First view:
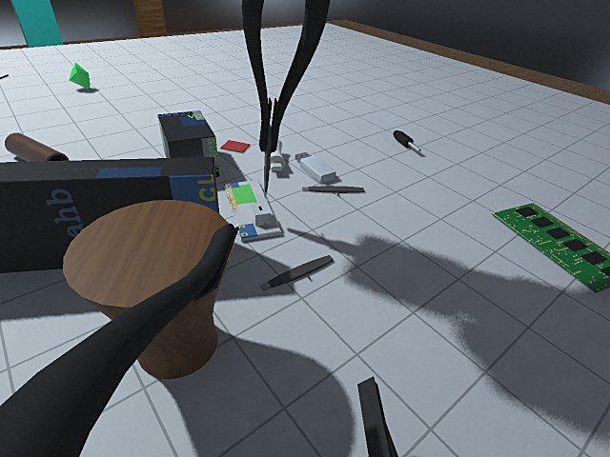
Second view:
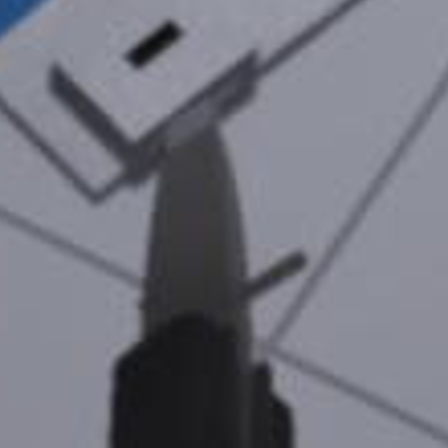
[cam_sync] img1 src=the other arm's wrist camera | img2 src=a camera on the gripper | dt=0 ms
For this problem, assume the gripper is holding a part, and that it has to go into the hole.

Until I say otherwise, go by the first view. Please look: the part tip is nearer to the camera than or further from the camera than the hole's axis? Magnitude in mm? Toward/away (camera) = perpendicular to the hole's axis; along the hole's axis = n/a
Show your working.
The first view: tip at (265, 196), hole at (260, 208)
The second view: tip at (193, 112), hole at (153, 45)
Let g be the gap along the axis, d the offset away from the first view's camera, and s the offset to the right in the first view
s ≈ 3.2 mm
In the first view it looks 8.0 mm out along the axis: 0.81 g + 0.58 d = 8.0
In the second view it looks 3.6 mm across the axis (right is positive): 0.83 d + 0.56 s = 3.6
Solving: g = 8.3 mm, d = 2.2 mm
=> further, 2.2 mm
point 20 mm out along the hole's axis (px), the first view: (260, 183)
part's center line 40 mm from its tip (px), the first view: (268, 141)
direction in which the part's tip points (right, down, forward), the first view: [-0.12, 0.79, 0.61]
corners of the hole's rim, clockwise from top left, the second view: (126, 56), (169, 22), (180, 34), (138, 68)
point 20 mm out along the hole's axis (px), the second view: (140, 161)
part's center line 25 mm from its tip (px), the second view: (195, 297)
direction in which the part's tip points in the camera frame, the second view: [-0.01, -0.38, 0.93]
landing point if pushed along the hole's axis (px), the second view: (196, 67)
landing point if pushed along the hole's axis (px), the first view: (265, 206)

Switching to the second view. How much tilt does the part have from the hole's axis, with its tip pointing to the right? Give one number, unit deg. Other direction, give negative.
-2

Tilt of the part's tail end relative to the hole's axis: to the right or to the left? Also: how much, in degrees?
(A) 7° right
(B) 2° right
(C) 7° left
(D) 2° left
B

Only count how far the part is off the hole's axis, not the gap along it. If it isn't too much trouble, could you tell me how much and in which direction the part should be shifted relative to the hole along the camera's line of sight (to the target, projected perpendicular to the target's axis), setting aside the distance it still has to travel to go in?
1.5 mm toward the camera

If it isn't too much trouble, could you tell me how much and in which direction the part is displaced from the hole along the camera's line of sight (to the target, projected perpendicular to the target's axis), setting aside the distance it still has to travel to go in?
1.5 mm away from the camera
